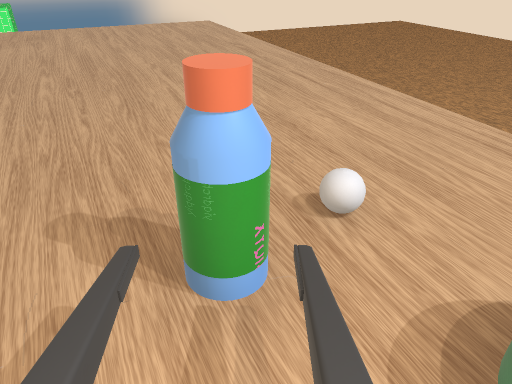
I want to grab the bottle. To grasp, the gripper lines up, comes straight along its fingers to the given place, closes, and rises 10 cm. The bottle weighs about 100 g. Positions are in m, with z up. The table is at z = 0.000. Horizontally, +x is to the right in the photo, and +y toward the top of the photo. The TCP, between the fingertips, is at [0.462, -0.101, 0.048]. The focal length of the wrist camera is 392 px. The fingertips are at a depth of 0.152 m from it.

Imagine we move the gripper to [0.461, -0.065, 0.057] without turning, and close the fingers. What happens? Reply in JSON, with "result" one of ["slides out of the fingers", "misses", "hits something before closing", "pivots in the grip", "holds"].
{"result": "holds"}

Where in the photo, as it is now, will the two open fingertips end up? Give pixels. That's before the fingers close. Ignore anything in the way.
[154, 184] and [286, 184]

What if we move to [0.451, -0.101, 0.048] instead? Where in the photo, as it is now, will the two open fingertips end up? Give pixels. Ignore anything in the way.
[109, 250] and [264, 249]

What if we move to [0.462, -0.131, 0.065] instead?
[104, 272] and [304, 271]

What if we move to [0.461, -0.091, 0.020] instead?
[150, 285] and [285, 284]

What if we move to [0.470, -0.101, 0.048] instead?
[158, 250] and [313, 249]

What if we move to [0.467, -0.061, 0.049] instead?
[170, 194] and [297, 194]

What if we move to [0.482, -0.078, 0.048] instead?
[197, 217] and [334, 217]

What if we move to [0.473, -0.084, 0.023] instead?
[180, 270] and [311, 269]

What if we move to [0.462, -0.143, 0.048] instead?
[102, 342] and [305, 340]
